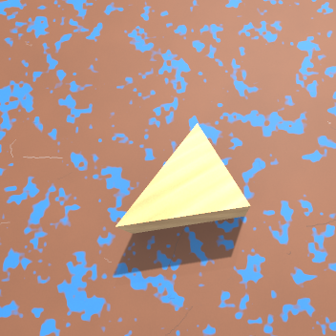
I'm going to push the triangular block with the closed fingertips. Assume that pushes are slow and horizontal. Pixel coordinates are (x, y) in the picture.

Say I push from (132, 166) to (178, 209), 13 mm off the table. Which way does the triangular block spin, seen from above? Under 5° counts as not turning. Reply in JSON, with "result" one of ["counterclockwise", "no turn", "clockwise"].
{"result": "counterclockwise"}
